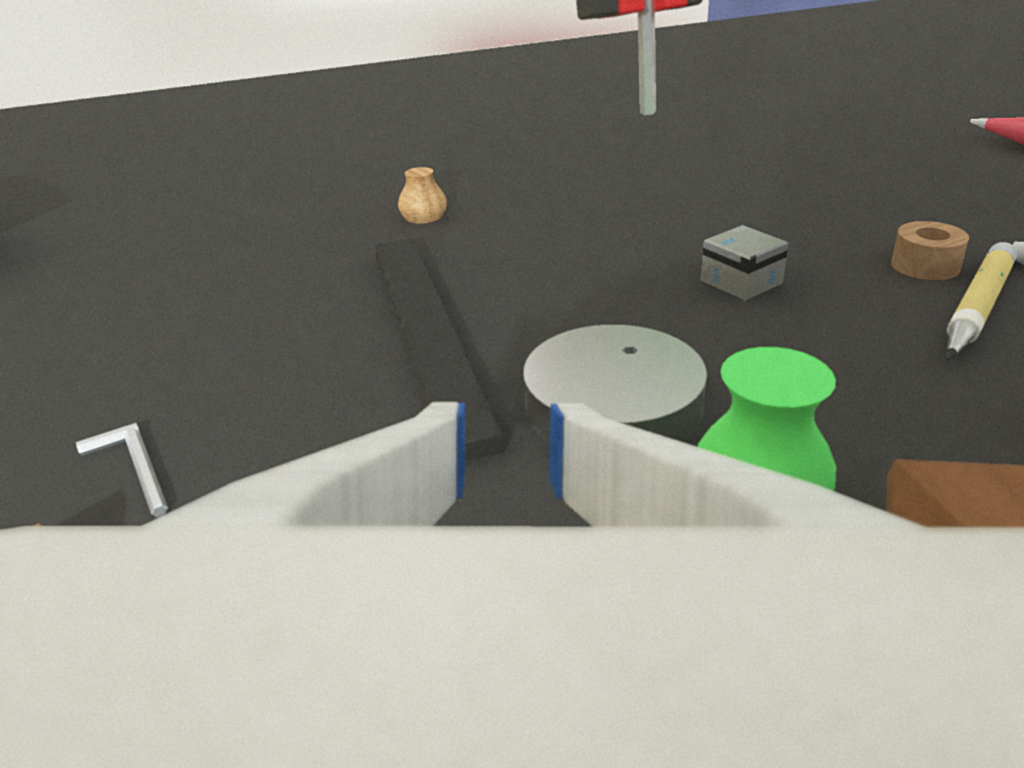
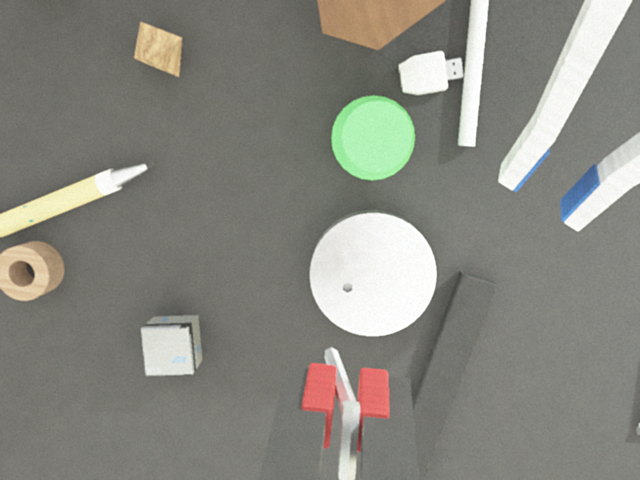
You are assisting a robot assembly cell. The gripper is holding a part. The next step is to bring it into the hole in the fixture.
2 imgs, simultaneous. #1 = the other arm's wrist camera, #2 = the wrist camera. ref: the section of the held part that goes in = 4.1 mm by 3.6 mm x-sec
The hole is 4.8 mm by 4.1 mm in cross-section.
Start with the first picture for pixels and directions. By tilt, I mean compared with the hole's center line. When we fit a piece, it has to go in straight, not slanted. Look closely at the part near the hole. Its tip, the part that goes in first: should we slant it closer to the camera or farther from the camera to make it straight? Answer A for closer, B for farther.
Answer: A
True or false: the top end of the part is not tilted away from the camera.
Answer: True
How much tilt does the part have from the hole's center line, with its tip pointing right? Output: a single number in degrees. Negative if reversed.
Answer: +3
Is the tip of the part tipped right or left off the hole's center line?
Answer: right
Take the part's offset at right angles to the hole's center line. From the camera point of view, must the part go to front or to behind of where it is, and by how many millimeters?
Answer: To front, 5 mm
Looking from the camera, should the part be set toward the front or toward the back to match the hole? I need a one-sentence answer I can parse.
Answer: It should be set toward the front.
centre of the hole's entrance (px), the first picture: [629, 350]
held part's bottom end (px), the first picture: [648, 112]
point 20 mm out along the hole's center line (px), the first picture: [631, 290]
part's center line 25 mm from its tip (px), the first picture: [646, 11]
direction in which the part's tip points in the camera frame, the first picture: [0.12, 0.75, 0.65]
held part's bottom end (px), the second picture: [330, 353]
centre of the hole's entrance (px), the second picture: [347, 287]
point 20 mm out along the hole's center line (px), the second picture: [347, 301]
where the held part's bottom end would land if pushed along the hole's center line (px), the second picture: [334, 292]
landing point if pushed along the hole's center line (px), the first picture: [639, 342]
